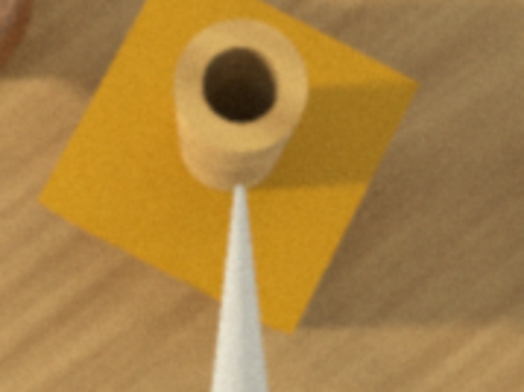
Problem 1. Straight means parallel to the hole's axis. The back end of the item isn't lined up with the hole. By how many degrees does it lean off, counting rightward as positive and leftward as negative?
-2°
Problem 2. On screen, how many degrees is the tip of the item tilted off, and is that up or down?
29°, up
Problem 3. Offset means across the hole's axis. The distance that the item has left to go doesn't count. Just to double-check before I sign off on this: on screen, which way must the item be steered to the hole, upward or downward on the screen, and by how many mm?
Upward, 13.3 mm
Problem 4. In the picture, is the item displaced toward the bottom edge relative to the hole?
Yes
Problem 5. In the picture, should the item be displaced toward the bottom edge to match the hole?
No
